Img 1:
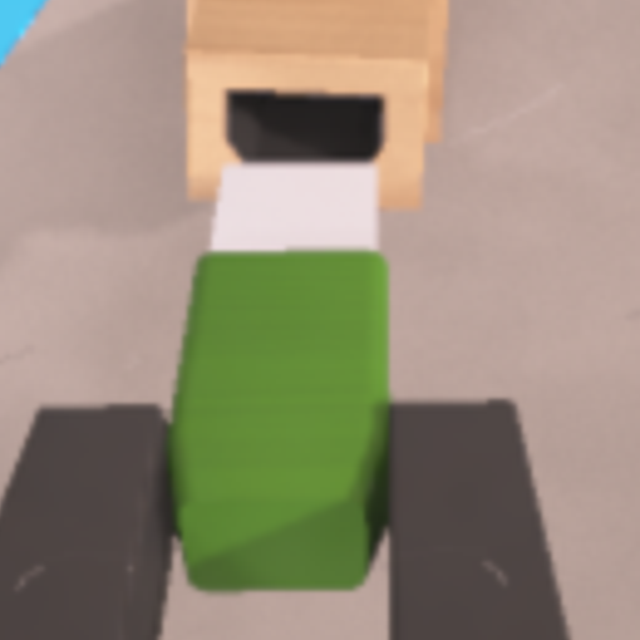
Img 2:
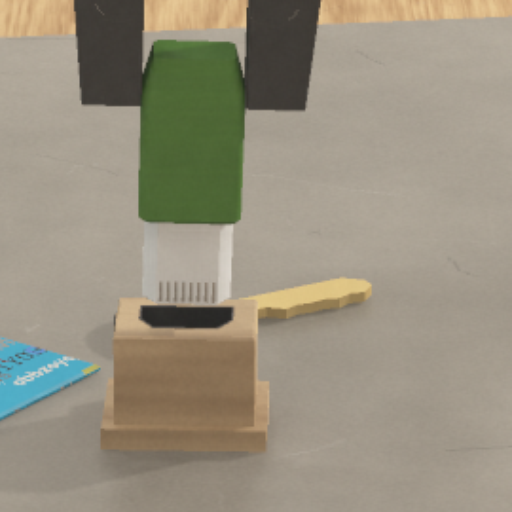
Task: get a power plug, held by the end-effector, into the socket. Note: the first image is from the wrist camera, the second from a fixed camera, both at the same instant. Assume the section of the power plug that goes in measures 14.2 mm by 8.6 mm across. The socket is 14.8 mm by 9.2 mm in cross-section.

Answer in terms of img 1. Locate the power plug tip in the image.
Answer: (302, 200)
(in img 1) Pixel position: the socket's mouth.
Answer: (304, 134)
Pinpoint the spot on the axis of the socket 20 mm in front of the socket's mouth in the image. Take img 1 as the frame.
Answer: (286, 265)
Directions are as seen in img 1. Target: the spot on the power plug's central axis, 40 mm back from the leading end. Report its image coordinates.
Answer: (276, 527)
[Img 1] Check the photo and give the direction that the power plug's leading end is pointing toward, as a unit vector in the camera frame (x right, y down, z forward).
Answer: [-0.01, -0.52, 0.86]
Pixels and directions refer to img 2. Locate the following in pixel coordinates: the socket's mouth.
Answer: (186, 317)
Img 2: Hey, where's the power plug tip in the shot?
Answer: (186, 295)
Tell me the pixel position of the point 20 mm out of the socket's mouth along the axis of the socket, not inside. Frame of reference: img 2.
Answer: (186, 202)
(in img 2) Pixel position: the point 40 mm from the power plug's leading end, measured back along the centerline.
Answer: (194, 61)
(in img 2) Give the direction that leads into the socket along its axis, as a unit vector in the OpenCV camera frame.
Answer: [-0.01, 0.93, 0.36]
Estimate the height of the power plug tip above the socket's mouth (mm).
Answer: 5.4 mm
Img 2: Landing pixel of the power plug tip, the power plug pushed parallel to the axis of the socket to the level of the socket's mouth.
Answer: (186, 326)
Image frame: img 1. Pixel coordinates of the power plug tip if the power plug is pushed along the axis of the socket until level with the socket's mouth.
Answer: (306, 168)
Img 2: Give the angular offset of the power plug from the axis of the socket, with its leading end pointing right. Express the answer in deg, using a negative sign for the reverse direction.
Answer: -2
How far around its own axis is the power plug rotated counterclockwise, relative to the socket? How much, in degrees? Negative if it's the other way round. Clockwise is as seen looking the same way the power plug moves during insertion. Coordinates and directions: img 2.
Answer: 3
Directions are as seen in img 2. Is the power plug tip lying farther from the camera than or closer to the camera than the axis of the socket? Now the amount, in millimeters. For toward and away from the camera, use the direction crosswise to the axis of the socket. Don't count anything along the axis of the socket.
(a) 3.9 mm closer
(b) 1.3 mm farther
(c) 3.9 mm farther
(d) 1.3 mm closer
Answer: a
